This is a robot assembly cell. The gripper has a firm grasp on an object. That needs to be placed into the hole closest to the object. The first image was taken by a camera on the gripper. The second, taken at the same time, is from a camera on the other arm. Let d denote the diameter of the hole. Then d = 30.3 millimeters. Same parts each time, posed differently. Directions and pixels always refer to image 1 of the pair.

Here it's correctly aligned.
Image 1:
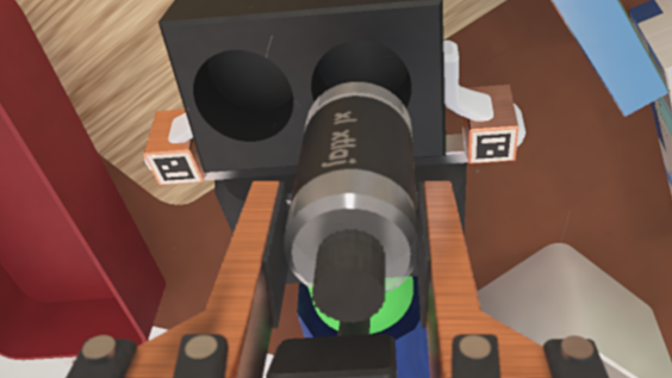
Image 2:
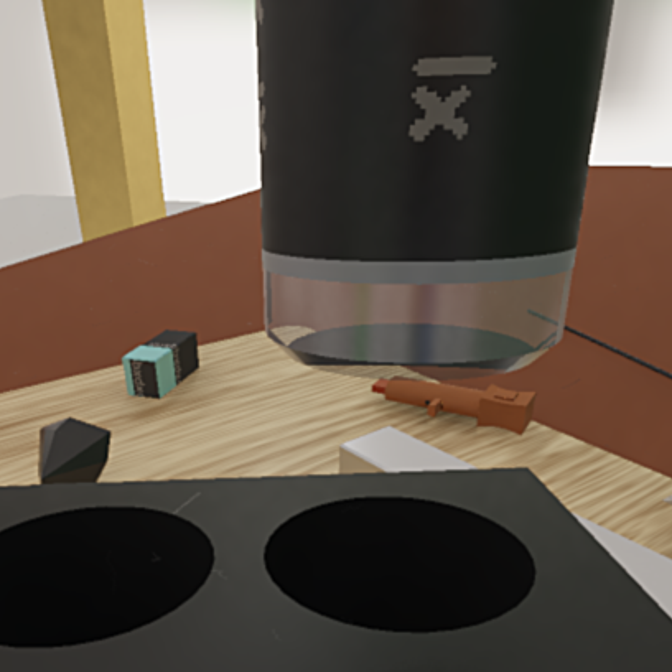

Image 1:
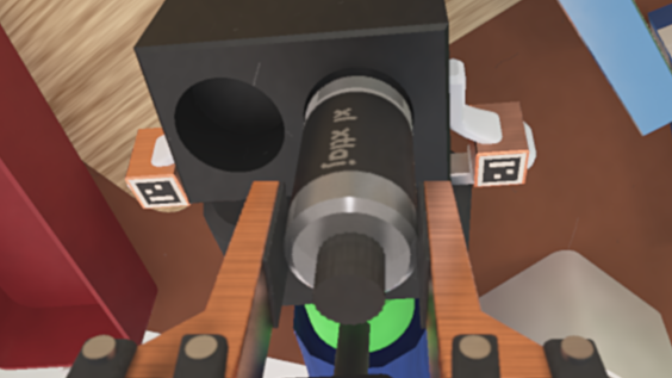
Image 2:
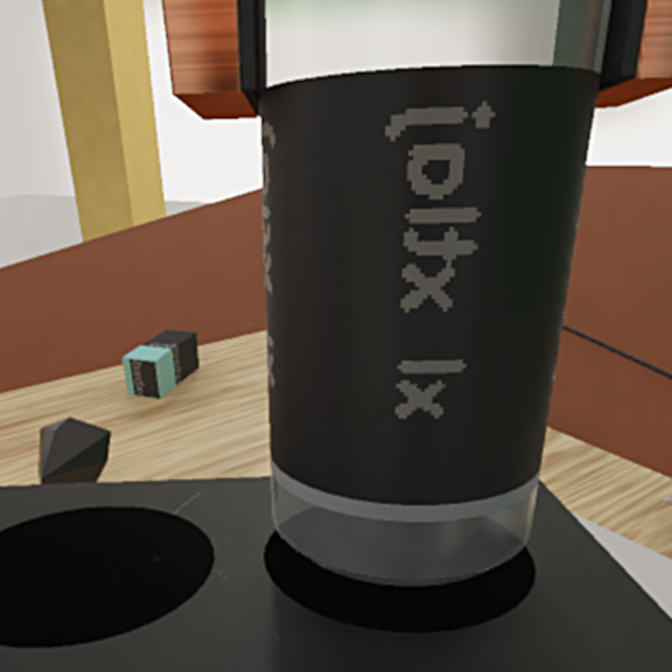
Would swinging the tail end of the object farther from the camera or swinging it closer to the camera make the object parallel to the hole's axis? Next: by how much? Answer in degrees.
0°
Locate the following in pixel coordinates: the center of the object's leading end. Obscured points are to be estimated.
(358, 121)
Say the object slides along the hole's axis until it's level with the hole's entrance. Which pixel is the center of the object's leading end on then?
(359, 115)
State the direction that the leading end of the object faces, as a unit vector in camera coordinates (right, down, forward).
[0.00, -0.66, 0.75]

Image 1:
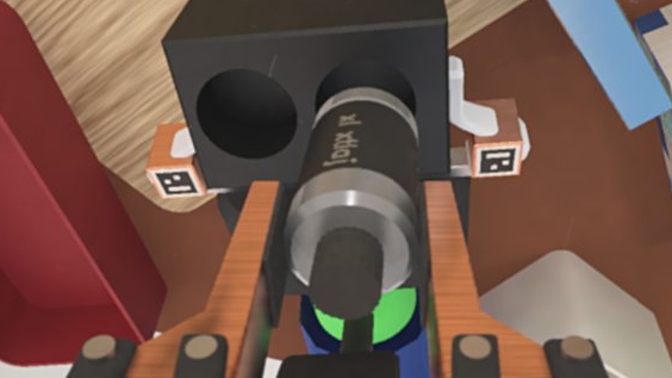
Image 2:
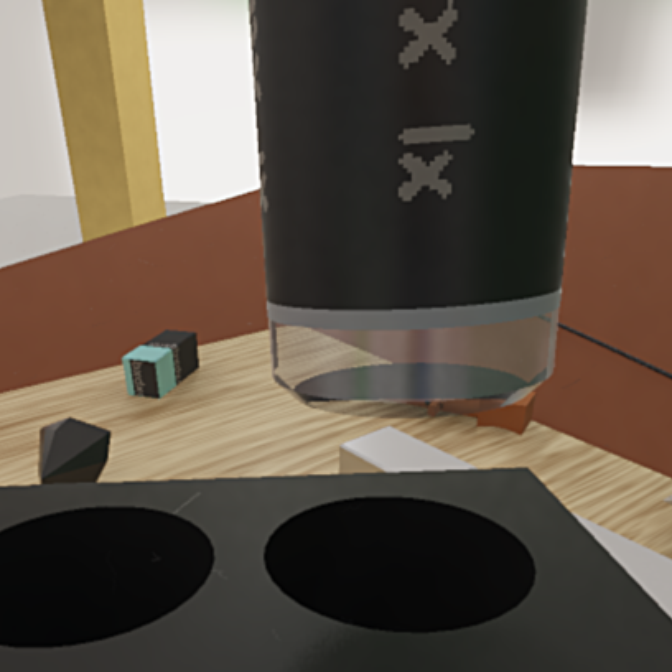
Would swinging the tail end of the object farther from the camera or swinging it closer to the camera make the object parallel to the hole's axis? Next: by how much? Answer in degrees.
3° farther
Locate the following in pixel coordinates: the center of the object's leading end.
(365, 133)
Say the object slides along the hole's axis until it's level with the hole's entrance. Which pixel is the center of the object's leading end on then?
(367, 101)
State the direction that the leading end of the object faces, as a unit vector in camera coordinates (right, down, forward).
[0.04, -0.59, 0.80]

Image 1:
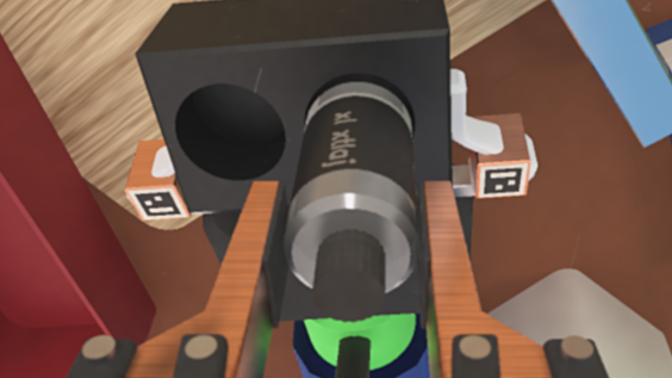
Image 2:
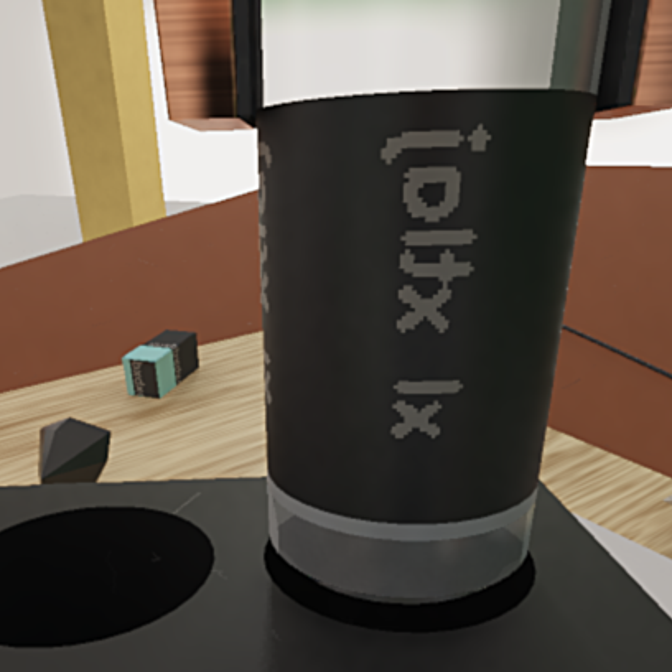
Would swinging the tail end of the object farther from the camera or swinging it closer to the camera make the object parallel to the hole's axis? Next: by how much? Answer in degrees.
0°
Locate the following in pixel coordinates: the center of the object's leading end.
(359, 127)
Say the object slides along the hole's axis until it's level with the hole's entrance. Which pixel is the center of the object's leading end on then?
(359, 125)
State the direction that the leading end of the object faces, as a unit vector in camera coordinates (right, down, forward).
[0.00, -0.63, 0.78]
